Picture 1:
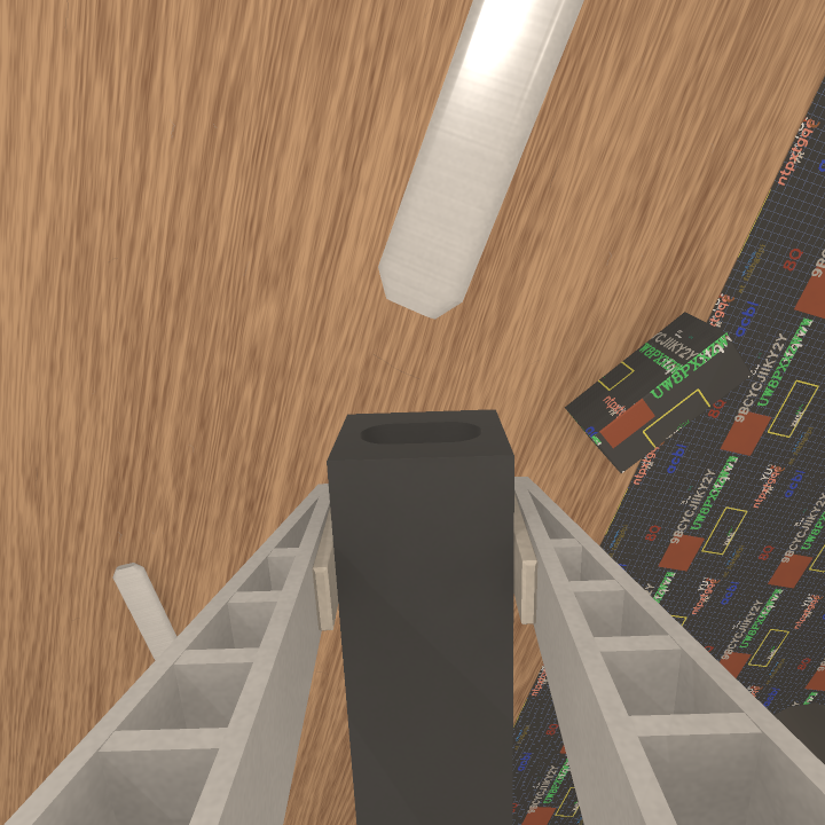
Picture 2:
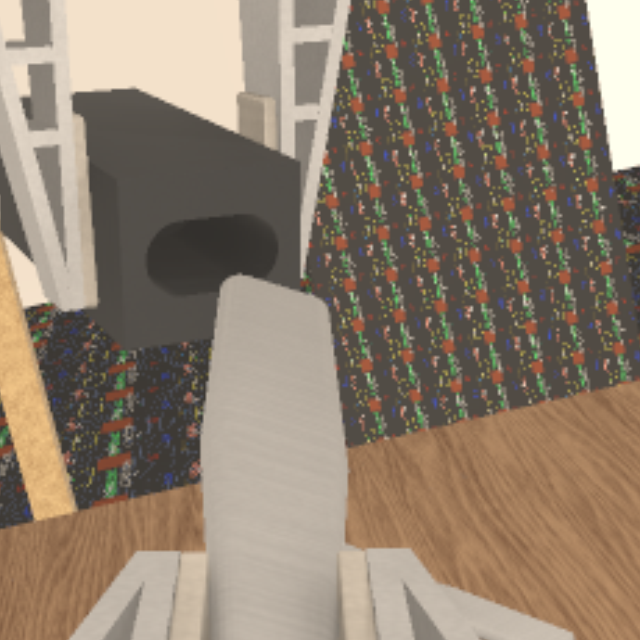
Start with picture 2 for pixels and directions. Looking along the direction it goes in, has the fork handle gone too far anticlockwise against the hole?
No

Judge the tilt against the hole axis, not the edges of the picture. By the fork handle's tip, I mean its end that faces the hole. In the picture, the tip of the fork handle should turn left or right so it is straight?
left

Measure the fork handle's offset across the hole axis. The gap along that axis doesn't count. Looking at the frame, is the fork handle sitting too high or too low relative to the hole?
Too low

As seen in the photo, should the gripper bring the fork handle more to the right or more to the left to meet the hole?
It should bring it more to the left.

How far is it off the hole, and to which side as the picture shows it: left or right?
0.8 mm to the right

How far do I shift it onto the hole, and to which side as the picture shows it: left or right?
0.8 mm to the left
